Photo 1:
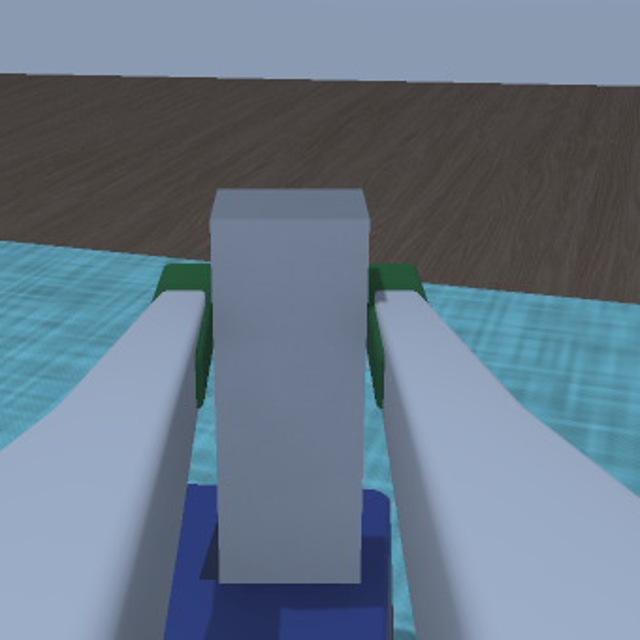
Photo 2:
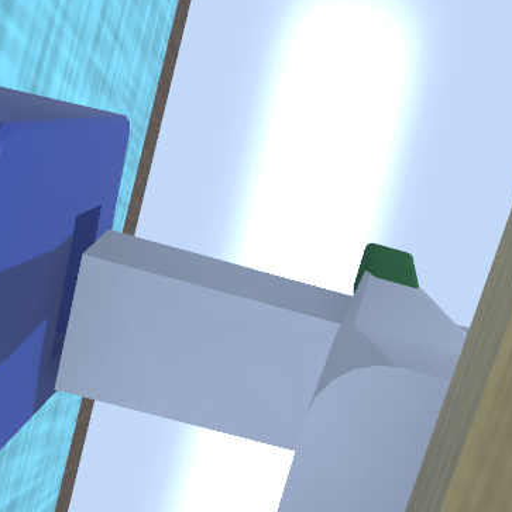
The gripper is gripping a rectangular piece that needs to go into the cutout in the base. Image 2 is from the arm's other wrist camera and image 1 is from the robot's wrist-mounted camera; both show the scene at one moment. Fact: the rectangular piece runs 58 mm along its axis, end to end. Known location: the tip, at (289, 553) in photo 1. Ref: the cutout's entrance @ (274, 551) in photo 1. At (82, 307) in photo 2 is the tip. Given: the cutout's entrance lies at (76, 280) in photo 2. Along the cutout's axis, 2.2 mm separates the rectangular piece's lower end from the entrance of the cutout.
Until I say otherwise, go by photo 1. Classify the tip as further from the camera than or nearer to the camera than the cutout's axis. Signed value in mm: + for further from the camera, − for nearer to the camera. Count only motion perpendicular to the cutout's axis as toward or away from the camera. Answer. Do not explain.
-4

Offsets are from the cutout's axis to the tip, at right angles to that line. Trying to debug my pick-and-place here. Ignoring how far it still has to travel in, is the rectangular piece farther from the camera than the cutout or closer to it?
Closer

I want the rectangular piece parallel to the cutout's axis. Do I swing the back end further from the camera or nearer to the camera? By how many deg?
0°

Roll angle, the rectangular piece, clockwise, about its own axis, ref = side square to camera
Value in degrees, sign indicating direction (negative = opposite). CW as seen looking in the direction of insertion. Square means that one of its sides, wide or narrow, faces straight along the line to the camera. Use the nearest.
0

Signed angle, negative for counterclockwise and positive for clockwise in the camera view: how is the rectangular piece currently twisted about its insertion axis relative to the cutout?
-7°

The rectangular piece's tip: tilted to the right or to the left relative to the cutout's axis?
left

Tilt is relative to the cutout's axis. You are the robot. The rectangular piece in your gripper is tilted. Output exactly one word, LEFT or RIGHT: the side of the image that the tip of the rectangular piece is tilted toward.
LEFT
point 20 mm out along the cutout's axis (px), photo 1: (266, 443)
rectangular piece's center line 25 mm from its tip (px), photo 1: (289, 412)
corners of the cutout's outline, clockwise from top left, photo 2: (76, 215), (101, 204), (77, 336), (50, 362)
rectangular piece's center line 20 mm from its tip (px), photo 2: (215, 342)
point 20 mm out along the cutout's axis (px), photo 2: (208, 309)
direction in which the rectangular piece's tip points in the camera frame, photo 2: [-0.96, -0.27, -0.08]
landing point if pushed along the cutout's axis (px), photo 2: (67, 304)
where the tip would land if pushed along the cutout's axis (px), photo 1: (290, 565)
